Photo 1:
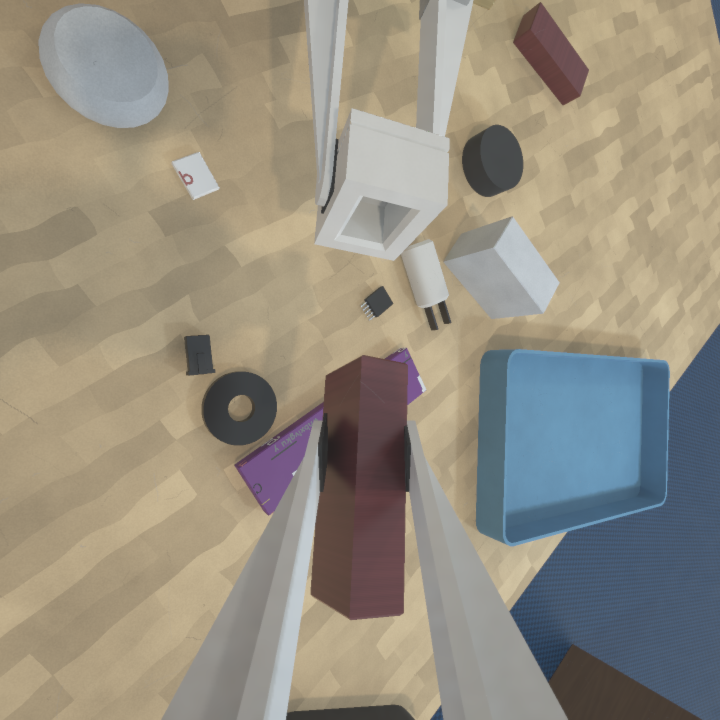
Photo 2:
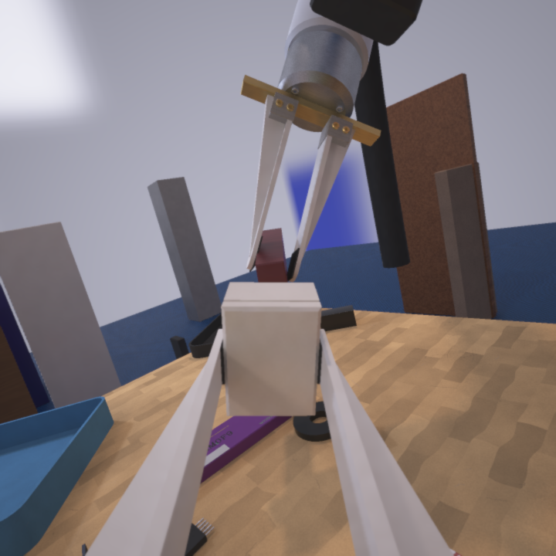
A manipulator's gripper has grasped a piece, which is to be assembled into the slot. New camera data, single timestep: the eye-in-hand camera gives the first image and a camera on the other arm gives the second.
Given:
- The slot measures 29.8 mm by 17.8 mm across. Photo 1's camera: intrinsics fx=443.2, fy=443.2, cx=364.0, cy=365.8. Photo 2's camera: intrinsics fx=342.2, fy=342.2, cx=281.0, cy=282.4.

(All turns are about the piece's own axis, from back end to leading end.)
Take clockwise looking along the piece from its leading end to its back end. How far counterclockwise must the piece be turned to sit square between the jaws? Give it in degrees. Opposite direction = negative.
-27

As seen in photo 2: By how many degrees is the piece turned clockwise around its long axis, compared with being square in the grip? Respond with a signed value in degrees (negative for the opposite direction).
-27

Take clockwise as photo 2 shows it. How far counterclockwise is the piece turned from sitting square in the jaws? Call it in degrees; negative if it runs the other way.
27
